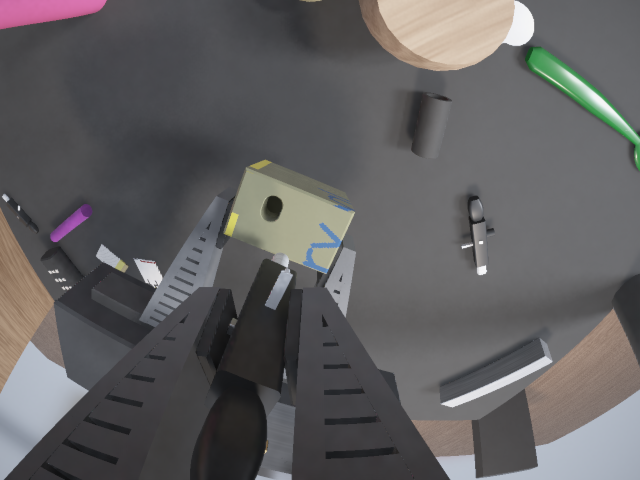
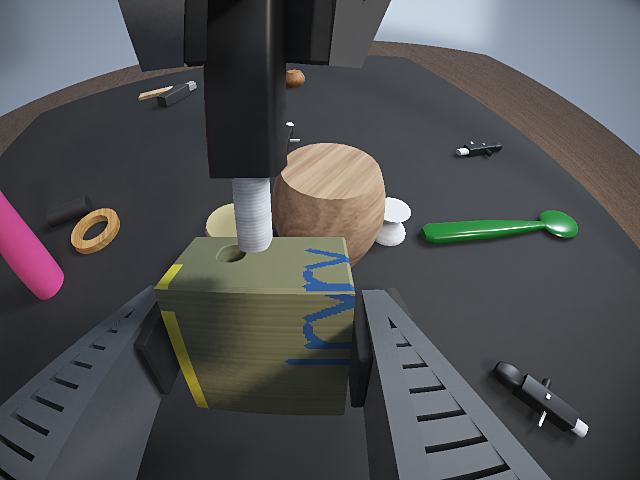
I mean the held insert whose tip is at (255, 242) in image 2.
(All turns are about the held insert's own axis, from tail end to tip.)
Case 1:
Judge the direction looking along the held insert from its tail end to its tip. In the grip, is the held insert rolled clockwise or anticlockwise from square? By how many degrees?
clockwise, 27.3°
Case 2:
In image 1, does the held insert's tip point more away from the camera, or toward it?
away
